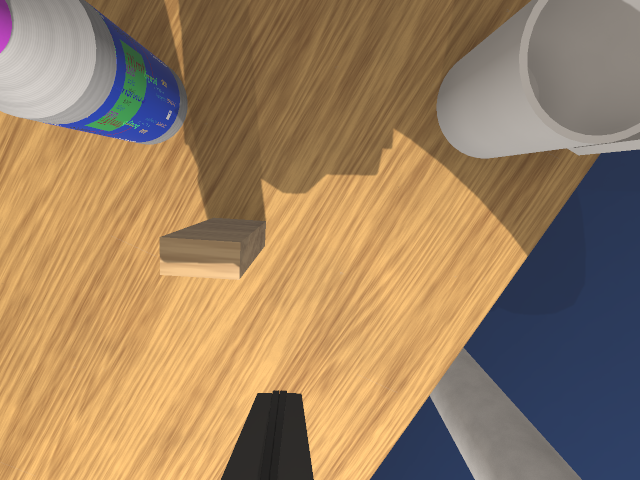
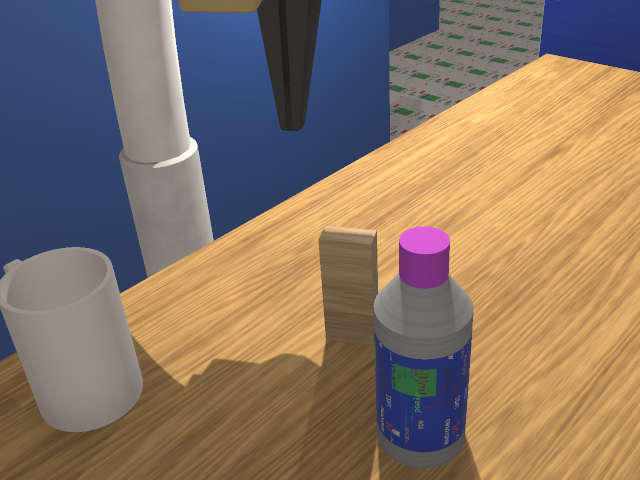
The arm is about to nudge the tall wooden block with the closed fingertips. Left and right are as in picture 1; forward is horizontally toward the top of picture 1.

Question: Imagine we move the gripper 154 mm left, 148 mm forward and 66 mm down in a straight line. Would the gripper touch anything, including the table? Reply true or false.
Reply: true
